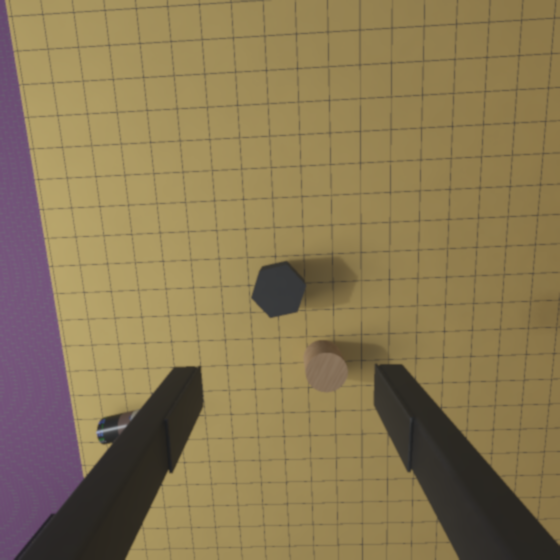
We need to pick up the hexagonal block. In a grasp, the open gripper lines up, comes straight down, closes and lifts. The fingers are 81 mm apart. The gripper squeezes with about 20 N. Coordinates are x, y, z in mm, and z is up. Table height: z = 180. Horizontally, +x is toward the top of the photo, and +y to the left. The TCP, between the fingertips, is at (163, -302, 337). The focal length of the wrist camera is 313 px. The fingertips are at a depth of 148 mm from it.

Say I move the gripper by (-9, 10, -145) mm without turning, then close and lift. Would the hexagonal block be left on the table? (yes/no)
yes
